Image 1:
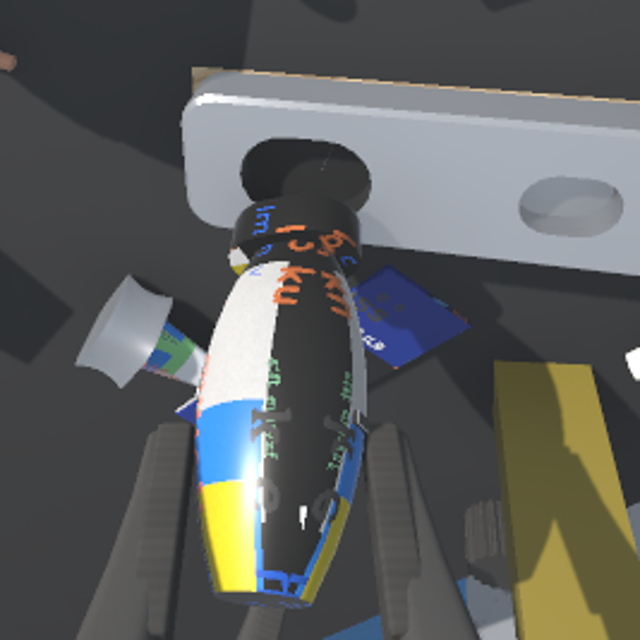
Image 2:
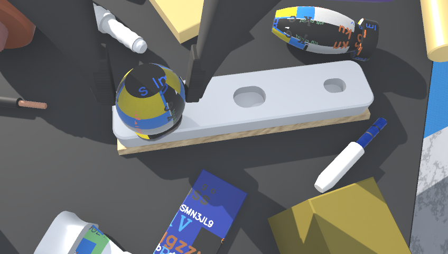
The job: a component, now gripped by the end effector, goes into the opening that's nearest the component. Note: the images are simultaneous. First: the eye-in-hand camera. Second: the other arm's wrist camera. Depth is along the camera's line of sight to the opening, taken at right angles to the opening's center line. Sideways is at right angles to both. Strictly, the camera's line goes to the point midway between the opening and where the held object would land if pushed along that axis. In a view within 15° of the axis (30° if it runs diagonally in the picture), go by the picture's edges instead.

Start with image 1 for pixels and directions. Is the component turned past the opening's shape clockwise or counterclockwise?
counterclockwise
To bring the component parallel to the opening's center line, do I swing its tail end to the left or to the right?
left
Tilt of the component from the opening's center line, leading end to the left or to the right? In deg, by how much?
7° left
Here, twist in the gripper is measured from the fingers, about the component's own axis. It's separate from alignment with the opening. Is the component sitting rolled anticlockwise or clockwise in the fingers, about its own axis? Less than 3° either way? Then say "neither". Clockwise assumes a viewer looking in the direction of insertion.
anticlockwise
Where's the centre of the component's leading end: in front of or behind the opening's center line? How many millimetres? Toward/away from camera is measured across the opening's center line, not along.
10 mm behind
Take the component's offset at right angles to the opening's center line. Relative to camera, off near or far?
Far
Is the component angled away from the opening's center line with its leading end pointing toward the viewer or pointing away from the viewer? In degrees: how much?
15° toward
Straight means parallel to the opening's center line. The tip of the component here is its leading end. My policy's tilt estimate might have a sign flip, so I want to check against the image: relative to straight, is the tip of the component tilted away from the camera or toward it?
The tip is tilted toward the camera.
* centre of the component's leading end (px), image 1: [297, 223]
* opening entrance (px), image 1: [304, 180]
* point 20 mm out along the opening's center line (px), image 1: [291, 234]
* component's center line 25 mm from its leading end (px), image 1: [288, 319]
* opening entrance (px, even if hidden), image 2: [159, 108]
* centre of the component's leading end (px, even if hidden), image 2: [157, 120]
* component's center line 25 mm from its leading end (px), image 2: [154, 110]
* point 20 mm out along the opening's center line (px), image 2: [153, 91]
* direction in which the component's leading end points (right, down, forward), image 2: [-0.14, 0.19, 0.97]
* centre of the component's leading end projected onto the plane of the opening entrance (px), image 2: [158, 122]
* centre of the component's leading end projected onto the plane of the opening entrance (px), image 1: [299, 215]
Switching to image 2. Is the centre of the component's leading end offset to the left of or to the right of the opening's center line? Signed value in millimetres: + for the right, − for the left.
-3
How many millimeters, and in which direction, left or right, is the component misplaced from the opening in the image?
3 mm, left
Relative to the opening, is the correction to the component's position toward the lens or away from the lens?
Away from the lens
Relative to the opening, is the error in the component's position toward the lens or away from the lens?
Toward the lens
